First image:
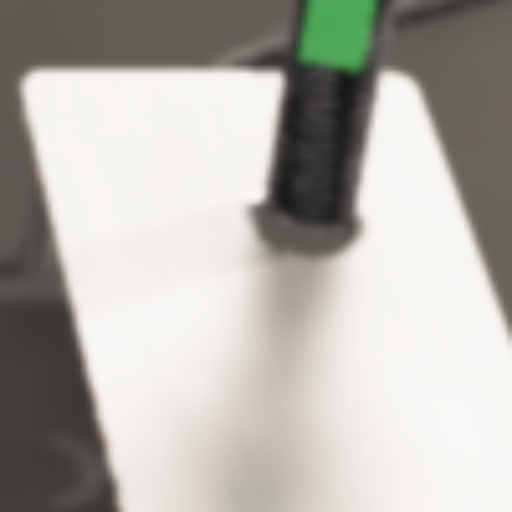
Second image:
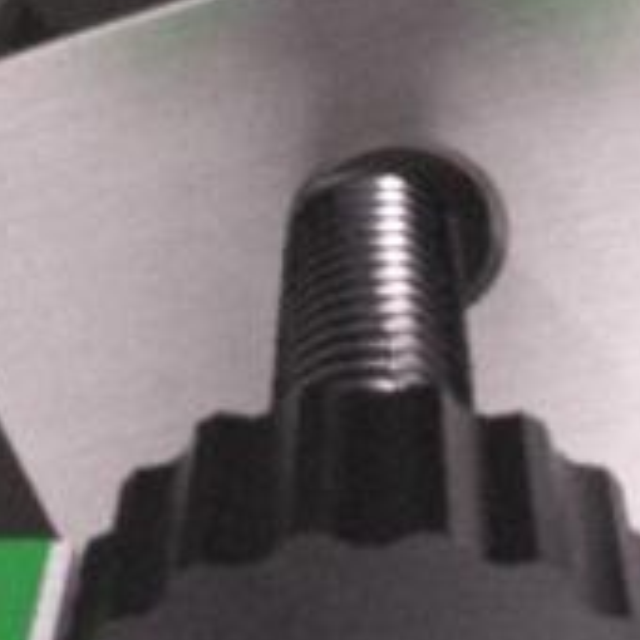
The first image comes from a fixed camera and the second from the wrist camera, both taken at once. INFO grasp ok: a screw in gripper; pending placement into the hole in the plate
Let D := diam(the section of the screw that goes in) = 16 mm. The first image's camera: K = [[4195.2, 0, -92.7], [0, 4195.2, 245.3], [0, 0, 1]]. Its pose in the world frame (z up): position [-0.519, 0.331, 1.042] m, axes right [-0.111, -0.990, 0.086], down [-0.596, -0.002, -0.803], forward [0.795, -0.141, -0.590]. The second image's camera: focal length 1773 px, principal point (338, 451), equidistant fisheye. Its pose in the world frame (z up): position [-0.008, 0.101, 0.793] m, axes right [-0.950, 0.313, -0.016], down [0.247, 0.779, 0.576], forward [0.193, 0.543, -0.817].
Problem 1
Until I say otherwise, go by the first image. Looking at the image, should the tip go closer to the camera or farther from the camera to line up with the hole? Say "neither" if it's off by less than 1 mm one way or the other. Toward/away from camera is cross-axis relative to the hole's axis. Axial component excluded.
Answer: Closer

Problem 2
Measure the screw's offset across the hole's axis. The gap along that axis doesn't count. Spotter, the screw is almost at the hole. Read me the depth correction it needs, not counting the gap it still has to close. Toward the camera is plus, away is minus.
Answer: +2.3 mm
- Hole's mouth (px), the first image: (305, 221)
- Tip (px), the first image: (309, 206)
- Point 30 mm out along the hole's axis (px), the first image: (332, 67)
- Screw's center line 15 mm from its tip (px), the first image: (322, 129)
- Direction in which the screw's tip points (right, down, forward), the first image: [-0.09, 0.80, 0.59]
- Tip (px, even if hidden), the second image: (372, 243)
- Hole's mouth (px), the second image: (397, 236)
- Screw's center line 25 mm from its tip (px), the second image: (372, 399)
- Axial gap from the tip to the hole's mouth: 1.6 mm
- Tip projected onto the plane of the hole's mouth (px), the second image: (372, 235)
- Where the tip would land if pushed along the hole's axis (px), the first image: (307, 213)

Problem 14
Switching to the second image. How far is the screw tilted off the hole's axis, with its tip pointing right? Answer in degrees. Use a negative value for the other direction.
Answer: 0
